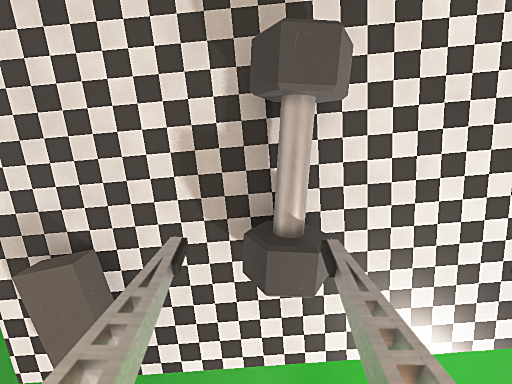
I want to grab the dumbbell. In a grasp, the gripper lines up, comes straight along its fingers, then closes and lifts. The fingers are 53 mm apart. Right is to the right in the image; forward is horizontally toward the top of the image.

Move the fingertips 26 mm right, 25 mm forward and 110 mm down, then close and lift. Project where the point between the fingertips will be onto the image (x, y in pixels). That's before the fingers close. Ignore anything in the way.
(287, 158)

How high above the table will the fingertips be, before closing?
15 mm

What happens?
It's held firmly, and lifts cleanly.

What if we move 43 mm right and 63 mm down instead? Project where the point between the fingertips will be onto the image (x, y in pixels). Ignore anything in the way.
(323, 204)

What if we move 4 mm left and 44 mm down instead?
(247, 212)

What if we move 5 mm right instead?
(266, 243)

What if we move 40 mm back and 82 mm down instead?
(255, 250)

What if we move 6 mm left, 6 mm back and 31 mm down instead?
(243, 230)

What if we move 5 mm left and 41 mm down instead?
(245, 214)

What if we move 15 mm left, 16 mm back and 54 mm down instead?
(229, 233)

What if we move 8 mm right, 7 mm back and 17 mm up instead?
(278, 281)
